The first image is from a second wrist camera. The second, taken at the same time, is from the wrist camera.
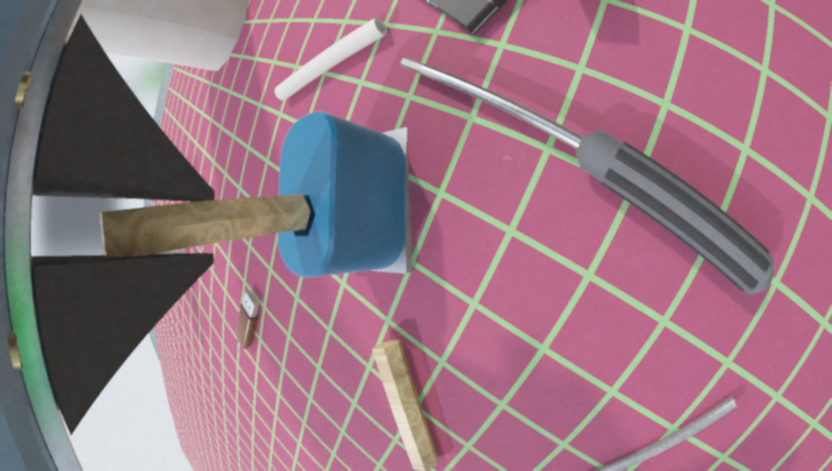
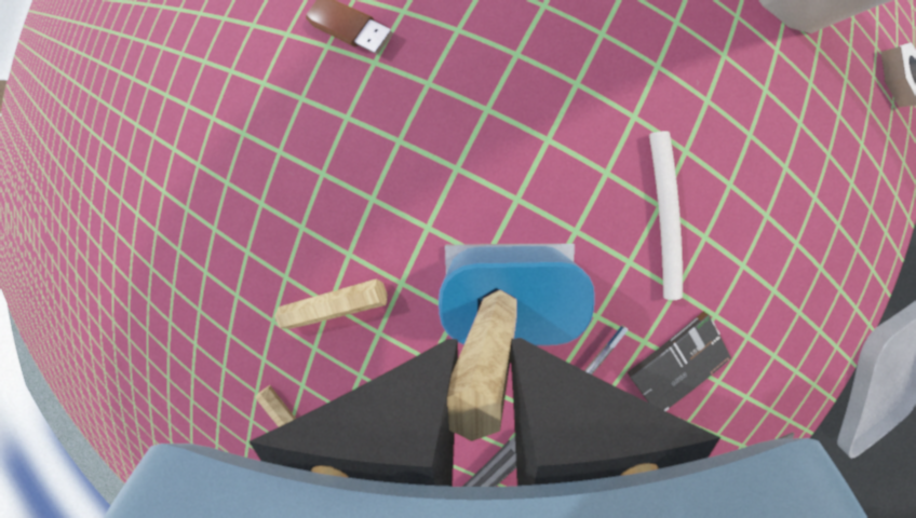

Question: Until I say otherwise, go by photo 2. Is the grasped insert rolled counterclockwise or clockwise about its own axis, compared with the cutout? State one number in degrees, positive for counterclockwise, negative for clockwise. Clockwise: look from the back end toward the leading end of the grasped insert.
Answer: 0

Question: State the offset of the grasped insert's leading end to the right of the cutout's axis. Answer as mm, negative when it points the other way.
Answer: 1.2

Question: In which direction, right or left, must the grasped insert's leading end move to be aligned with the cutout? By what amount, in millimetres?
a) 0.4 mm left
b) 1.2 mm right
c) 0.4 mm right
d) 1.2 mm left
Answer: d

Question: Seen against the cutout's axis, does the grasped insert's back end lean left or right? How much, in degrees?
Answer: 8° left

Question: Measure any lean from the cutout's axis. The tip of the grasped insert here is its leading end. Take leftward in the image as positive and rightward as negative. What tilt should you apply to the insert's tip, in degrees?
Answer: 8°

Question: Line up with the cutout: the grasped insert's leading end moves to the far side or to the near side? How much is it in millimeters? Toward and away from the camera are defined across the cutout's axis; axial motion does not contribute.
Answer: 0.4 mm to the far side

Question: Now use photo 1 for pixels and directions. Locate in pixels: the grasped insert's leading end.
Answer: (298, 211)

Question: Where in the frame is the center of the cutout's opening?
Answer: (301, 215)

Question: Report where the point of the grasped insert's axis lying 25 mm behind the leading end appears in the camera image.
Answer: (223, 220)

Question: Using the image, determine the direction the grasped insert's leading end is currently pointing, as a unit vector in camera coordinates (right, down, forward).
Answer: [0.52, -0.13, 0.84]

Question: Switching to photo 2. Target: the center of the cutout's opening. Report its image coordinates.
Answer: (496, 308)

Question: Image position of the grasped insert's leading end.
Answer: (500, 308)

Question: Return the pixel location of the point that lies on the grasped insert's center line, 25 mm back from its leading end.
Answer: (491, 341)

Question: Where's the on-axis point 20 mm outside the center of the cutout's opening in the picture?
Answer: (499, 333)

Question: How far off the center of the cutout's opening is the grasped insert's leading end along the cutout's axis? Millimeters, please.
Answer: 0.9 mm

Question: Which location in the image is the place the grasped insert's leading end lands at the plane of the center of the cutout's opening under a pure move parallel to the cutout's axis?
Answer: (499, 307)

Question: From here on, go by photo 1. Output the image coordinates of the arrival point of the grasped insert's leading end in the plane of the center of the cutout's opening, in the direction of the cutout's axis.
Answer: (300, 212)

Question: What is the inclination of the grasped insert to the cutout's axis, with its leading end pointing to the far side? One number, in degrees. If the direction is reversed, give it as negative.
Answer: 1
